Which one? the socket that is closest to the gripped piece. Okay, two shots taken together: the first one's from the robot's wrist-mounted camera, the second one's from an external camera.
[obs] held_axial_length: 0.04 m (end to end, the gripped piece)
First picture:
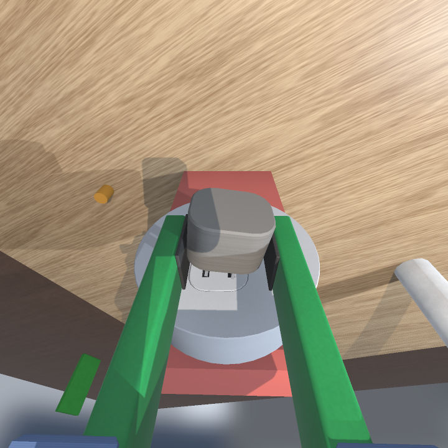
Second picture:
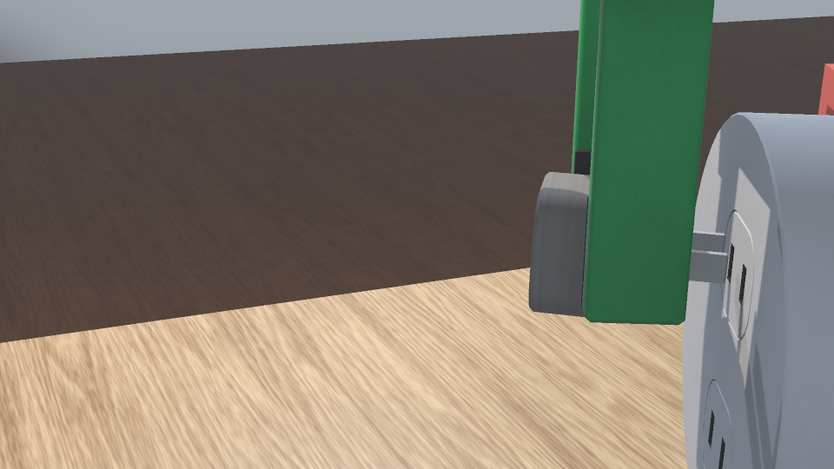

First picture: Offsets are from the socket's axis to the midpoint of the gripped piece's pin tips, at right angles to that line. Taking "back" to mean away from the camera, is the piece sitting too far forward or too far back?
too far forward
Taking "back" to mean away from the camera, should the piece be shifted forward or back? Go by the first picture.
back
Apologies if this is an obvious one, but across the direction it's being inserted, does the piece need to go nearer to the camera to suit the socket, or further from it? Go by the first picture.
further
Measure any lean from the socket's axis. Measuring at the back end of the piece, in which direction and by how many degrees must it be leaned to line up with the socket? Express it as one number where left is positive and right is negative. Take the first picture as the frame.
+8°
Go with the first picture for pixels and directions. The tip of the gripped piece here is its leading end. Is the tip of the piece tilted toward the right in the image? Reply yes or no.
no
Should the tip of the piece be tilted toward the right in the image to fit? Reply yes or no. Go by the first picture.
yes
